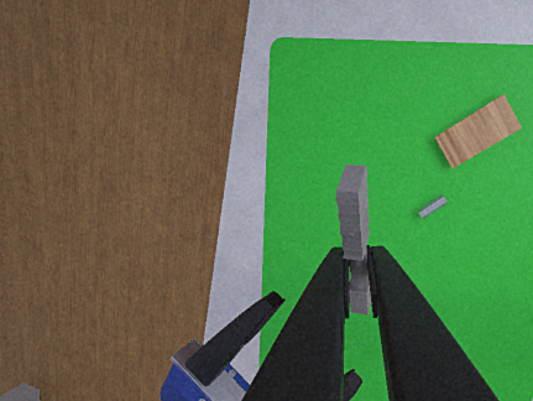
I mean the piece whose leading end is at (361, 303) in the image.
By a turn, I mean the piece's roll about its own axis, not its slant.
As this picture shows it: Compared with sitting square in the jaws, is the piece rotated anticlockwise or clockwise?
clockwise
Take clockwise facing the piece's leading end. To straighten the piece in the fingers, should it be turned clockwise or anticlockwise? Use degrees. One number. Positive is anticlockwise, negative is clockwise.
-12
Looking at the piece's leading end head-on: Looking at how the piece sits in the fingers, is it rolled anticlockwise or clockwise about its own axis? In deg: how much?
anticlockwise, 12 degrees
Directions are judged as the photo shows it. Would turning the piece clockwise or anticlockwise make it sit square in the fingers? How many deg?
anticlockwise, 12 degrees
